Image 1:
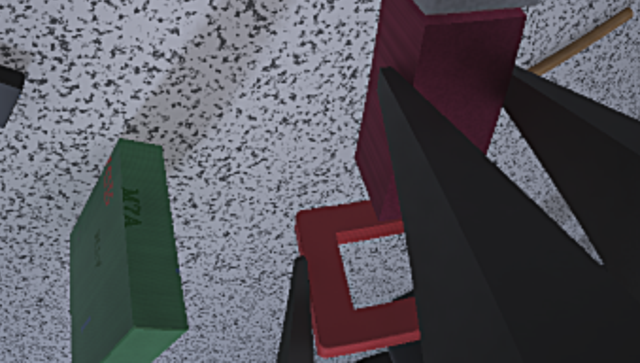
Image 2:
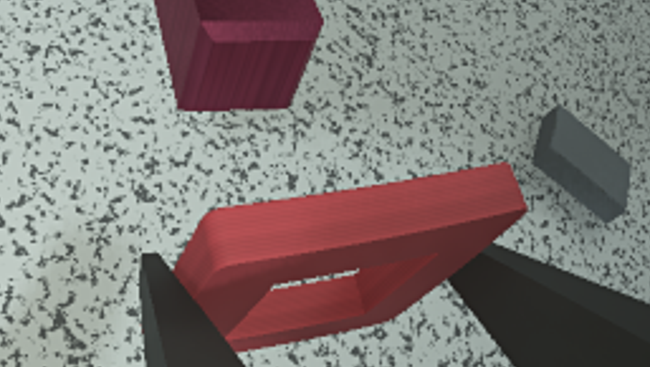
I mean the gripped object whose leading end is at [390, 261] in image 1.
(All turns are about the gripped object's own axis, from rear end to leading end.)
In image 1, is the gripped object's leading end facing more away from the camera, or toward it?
toward
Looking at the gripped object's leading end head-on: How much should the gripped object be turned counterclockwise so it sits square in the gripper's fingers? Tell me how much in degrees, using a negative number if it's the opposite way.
2
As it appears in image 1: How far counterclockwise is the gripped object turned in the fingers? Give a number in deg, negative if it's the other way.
-2
